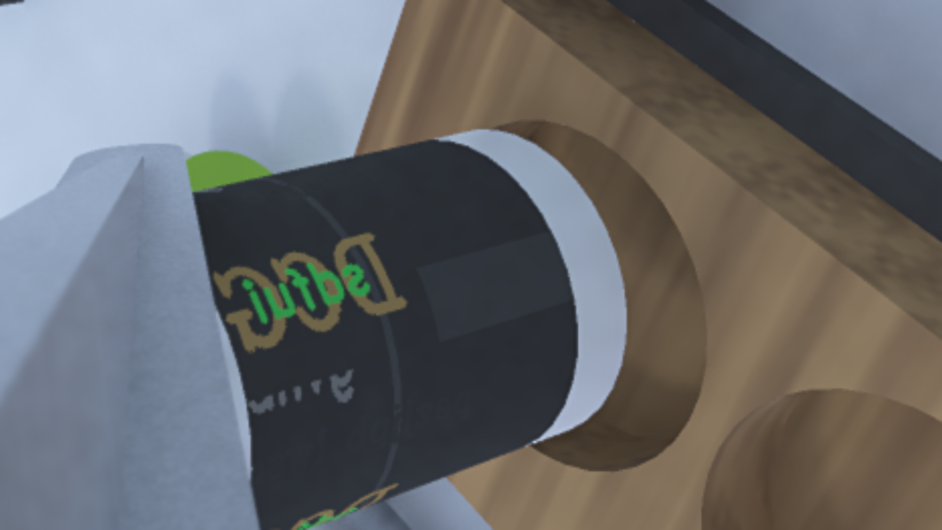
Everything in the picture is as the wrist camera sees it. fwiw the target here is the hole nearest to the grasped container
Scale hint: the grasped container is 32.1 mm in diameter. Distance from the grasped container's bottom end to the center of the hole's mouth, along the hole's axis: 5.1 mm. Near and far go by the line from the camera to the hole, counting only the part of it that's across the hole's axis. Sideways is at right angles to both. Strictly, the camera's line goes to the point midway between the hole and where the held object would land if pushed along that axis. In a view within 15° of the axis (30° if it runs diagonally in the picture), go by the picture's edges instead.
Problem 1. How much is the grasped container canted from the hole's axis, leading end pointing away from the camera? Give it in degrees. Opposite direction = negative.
-1
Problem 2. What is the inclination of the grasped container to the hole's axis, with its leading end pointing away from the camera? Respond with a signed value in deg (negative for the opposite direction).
-1
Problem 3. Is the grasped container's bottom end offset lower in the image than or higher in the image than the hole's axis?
higher
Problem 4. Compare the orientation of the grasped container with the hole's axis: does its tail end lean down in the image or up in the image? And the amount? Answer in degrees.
up, 1°
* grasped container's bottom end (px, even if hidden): (518, 277)
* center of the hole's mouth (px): (555, 295)
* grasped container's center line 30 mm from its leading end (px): (291, 344)
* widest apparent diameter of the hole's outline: 367 px
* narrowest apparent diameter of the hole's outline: 255 px
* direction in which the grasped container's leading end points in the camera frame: [0.84, -0.14, 0.52]
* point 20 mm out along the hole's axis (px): (418, 343)
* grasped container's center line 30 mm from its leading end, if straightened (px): (296, 350)
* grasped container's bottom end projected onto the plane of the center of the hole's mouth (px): (551, 266)
